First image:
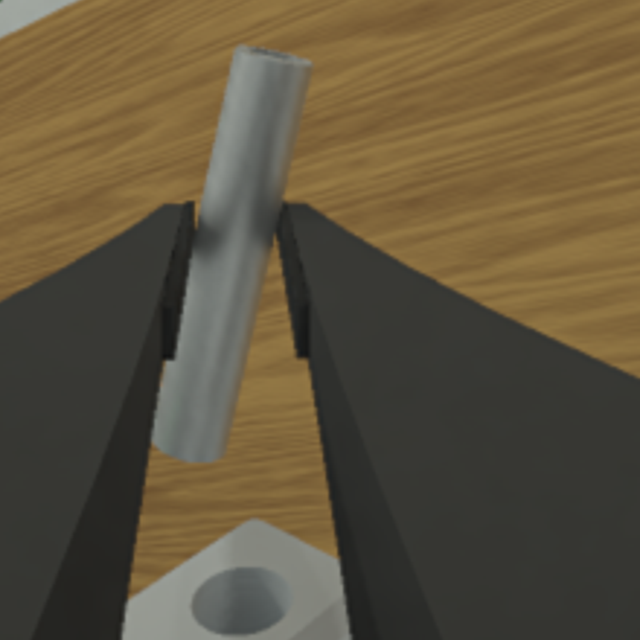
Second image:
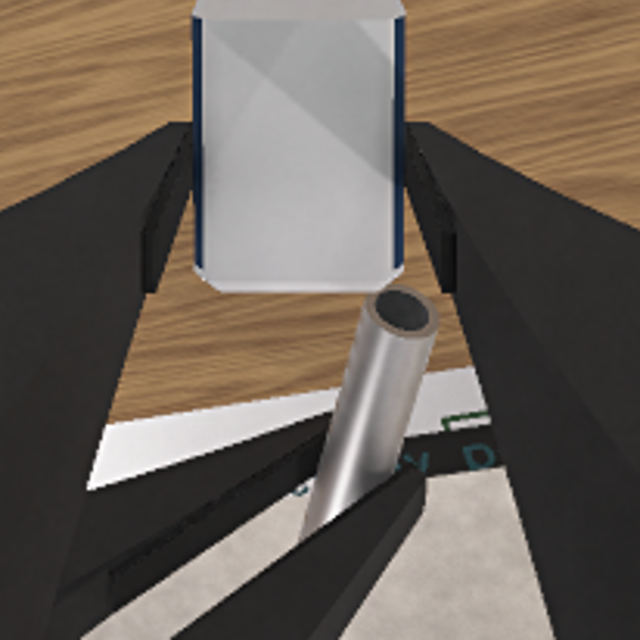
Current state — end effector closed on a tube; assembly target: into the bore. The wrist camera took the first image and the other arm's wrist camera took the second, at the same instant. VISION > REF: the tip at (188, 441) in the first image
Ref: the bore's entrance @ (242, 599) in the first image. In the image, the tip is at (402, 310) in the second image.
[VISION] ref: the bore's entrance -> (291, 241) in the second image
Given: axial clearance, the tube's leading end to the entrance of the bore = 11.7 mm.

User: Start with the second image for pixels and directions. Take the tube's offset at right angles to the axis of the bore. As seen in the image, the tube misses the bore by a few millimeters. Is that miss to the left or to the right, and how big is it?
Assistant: To the right, 13.9 mm
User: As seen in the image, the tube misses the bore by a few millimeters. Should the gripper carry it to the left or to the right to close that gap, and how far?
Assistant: To the left, 13.9 mm
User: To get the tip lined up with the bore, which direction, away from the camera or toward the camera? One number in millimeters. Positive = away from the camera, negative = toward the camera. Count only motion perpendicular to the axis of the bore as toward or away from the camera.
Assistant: -6.5
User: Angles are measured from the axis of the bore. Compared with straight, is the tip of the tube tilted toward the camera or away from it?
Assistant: The tip is tilted 12° toward the camera.
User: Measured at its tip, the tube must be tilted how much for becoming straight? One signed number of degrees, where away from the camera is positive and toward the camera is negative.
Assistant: +12°
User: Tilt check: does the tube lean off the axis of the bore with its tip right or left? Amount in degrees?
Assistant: 12 degrees right
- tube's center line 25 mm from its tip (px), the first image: (230, 251)
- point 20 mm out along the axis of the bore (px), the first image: (225, 429)
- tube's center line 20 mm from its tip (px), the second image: (367, 430)
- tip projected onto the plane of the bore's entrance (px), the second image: (402, 221)
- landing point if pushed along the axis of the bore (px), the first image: (197, 529)
